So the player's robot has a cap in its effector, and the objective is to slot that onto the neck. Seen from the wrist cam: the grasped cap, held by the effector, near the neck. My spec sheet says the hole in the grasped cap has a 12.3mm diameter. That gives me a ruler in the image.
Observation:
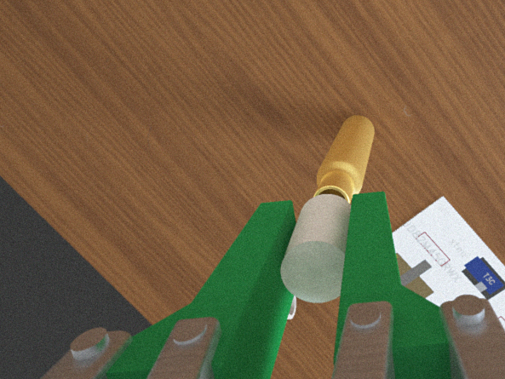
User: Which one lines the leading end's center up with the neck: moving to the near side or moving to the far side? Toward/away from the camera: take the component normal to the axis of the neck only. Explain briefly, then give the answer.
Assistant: Leading end at (328, 219), neck at (331, 202)
Gap along the axis ≈ 11.3 mm
Pushed straight on, it lands at (334, 201)
Its miss has a component of 2.8 px to the near side
Scale that way ≈ 2.95 px/mm
Offset = 2.8 / 2.95 = 0.9 mm
=> far side
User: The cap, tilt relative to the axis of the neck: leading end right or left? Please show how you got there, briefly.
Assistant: Leading end at (328, 219)
20 mm back along its center line: (318, 261)
If it were straight, that would be at (312, 262)
The difference has a component of 5.3 px right
At about 4.31 px/mm, that's 5.3 / 4.31 = 1.2 mm
Its tail end leans asin(1.2 / 20) = 3° that way, so its leading end points left
=> left
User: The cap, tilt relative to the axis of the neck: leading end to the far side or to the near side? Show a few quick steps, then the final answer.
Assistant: If it were straight, the cap would be seen about 31° from end-on
It's seen about 29° from end-on
Its tail end leans 31 - 29 = 2° to the near side, so its leading end points to the far side
=> far side
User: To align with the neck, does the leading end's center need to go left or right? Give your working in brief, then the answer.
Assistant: Leading end at (328, 219), neck at (331, 202)
Gap along the axis ≈ 11.3 mm
Pushed straight on, it lands at (334, 201)
Its miss has a component of 2.9 px right
Scale that way ≈ 3.27 px/mm
Offset = 2.9 / 3.27 = 0.9 mm
=> left
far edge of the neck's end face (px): (325, 218)
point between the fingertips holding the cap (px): (327, 230)
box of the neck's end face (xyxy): [312, 186, 349, 219]
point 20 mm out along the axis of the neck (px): (317, 238)
